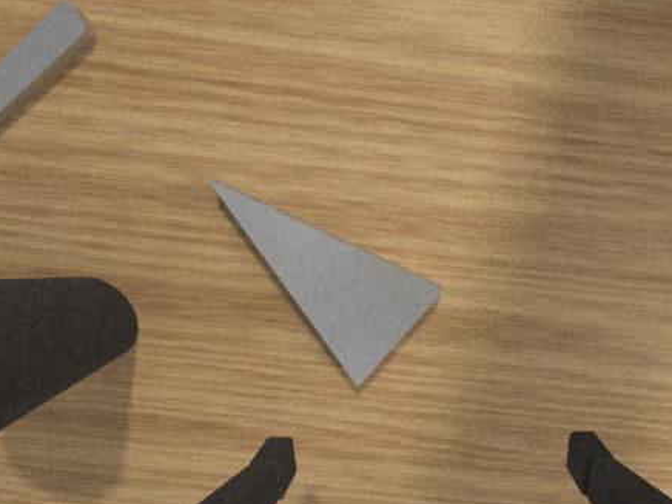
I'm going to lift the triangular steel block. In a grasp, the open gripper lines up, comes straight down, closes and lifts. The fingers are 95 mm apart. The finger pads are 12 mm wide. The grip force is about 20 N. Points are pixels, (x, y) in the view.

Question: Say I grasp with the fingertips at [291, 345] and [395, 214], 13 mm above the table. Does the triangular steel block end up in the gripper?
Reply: Yes.
